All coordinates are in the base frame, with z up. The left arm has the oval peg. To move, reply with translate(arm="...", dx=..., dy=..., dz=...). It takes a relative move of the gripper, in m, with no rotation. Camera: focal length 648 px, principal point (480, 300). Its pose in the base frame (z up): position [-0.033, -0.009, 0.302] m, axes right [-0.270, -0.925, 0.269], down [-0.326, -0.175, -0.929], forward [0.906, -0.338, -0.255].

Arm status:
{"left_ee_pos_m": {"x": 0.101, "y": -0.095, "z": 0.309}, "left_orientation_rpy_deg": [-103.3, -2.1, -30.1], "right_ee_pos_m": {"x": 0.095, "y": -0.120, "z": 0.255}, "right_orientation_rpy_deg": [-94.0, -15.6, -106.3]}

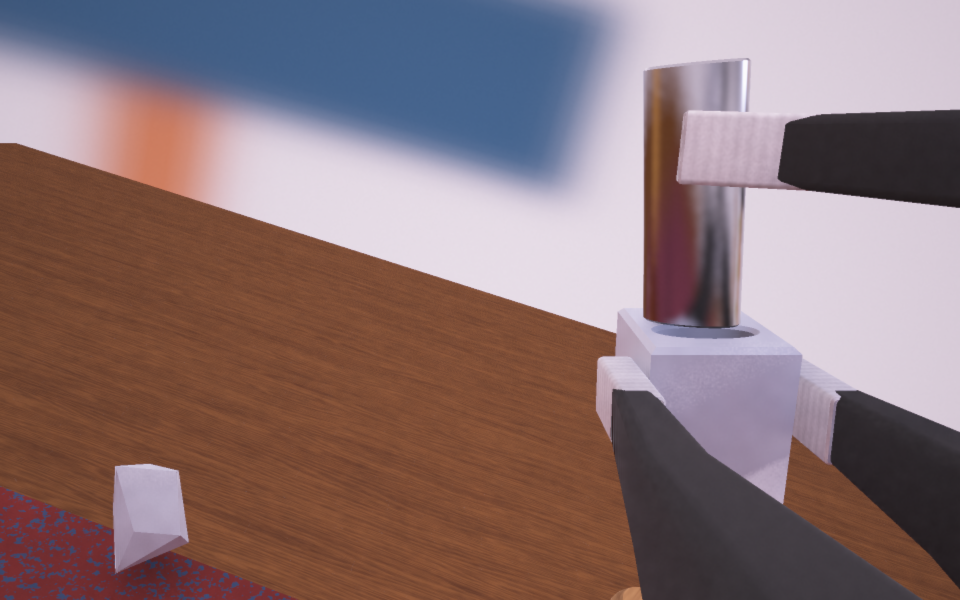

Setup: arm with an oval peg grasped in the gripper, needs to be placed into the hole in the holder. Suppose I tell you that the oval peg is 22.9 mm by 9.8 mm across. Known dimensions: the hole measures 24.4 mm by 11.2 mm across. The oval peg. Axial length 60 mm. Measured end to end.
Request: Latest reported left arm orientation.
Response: [-103.3, -2.1, -30.1]
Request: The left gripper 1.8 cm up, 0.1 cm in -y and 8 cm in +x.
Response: translate(arm="left", dx=0.080, dy=-0.001, dz=0.018)
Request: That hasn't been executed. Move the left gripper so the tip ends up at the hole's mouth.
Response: translate(arm="left", dx=-0.001, dy=-0.004, dz=-0.001)
